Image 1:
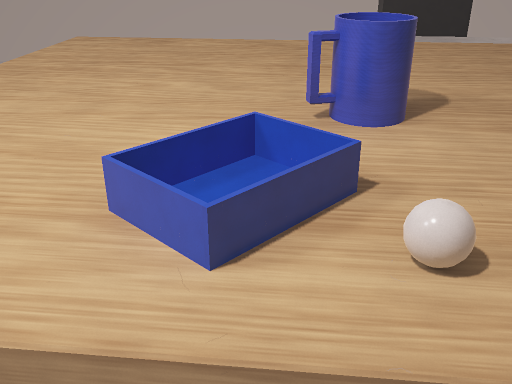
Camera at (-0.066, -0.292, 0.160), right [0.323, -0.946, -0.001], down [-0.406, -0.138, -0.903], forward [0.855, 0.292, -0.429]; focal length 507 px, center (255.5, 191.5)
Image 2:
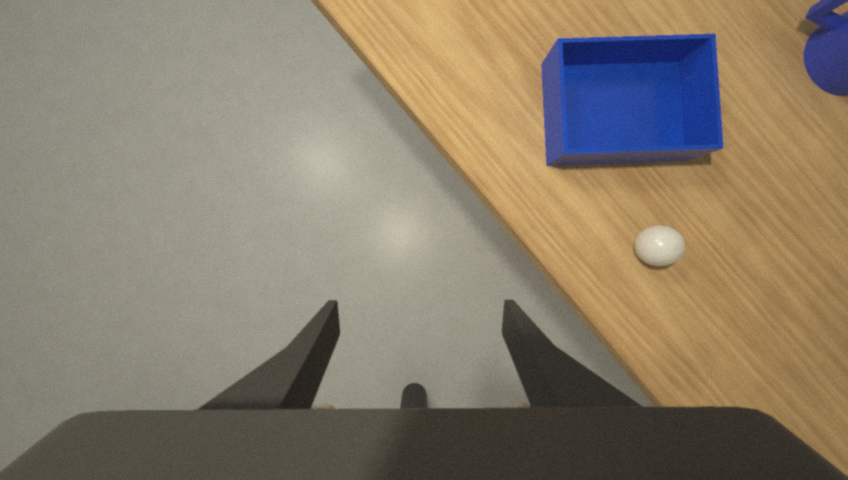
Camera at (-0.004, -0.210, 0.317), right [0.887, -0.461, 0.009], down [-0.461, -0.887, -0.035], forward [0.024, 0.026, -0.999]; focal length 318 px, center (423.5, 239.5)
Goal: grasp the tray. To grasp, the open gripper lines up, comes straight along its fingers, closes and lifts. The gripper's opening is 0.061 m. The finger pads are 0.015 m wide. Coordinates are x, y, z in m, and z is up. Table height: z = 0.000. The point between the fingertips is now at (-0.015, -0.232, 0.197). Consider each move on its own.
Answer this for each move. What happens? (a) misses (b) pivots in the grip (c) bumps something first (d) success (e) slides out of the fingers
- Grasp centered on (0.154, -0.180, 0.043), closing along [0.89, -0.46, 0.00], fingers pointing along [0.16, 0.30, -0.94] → a
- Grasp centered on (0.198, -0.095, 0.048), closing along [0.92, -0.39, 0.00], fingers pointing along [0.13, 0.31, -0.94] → a
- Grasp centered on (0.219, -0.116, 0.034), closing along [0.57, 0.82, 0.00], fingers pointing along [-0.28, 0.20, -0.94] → d
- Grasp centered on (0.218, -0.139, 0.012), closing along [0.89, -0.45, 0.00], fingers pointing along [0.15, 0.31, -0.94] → c
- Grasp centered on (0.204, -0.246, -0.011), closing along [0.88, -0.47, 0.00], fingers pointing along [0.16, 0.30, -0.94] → c
